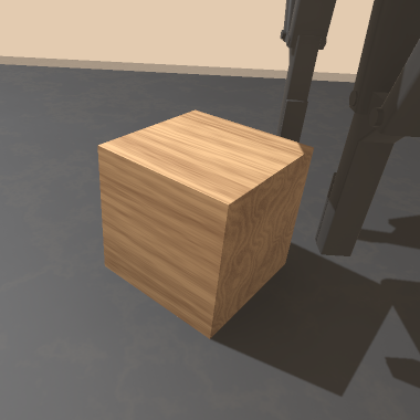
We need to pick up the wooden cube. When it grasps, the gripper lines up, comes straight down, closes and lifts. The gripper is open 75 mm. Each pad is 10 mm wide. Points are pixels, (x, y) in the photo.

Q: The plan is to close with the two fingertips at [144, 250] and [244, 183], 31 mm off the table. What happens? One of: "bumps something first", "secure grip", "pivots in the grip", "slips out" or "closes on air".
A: secure grip
